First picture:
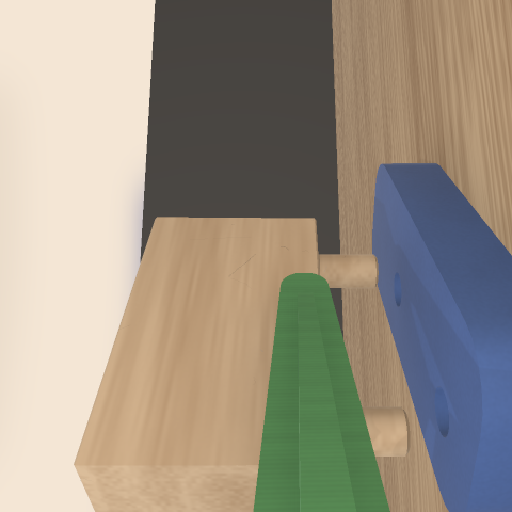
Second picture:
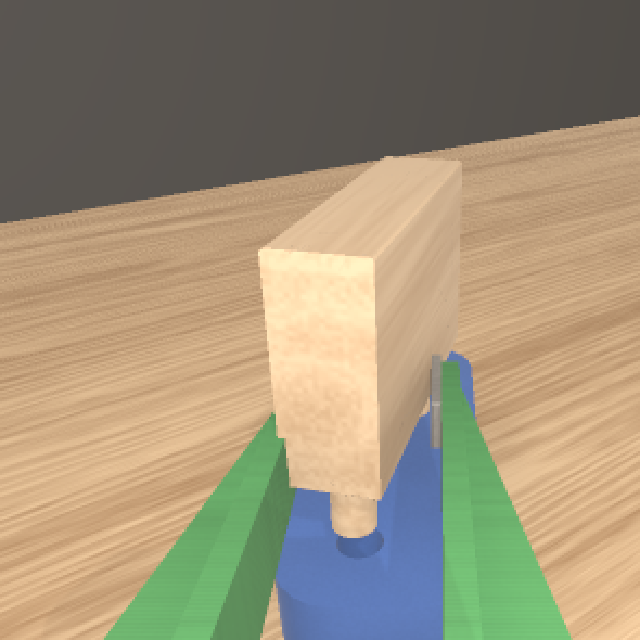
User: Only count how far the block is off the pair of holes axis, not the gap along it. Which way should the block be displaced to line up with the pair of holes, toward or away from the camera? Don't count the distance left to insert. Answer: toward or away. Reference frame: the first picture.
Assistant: away
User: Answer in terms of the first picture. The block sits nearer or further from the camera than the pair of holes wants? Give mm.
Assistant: Nearer, 7 mm.
